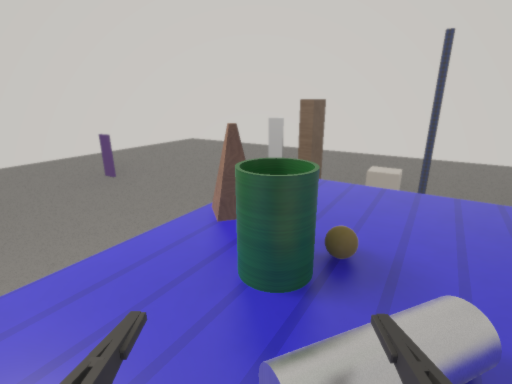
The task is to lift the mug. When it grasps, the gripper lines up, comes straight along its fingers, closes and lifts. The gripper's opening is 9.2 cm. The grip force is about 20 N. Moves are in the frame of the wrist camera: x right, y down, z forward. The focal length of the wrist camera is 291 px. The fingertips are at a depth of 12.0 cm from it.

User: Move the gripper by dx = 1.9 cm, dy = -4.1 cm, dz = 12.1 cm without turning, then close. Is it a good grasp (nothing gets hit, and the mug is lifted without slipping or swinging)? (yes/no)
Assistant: yes

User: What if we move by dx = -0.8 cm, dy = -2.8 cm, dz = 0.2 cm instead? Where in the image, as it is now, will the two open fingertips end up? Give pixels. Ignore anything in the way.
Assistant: [129, 246] and [348, 247]

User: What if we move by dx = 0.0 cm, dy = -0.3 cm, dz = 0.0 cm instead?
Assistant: [147, 307] and [370, 309]
